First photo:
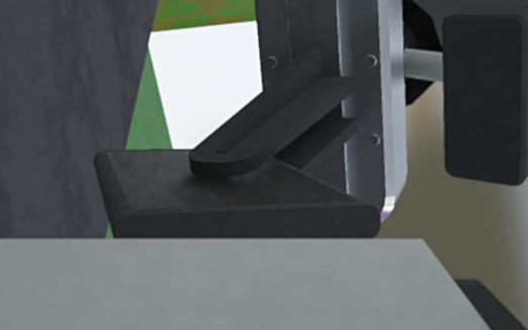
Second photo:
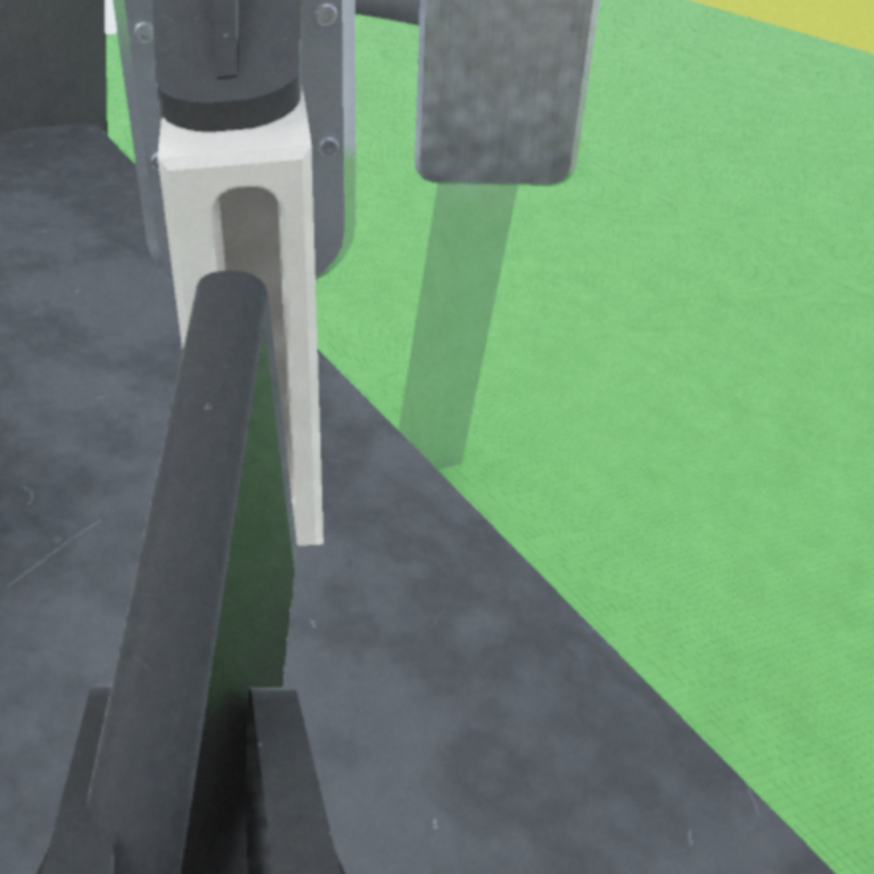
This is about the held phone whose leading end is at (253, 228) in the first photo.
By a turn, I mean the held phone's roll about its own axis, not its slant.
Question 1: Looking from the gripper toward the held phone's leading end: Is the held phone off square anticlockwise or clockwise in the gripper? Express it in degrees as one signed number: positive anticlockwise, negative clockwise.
8.2
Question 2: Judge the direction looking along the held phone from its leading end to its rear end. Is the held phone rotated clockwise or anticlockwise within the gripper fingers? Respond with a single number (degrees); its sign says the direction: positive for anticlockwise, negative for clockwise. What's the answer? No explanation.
-8.2
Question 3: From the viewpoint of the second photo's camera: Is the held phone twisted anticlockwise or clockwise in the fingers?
Anticlockwise
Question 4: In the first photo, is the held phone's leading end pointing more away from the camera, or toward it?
Toward
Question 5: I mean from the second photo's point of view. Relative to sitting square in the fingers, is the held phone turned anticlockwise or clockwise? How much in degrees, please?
Anticlockwise, 8.2°
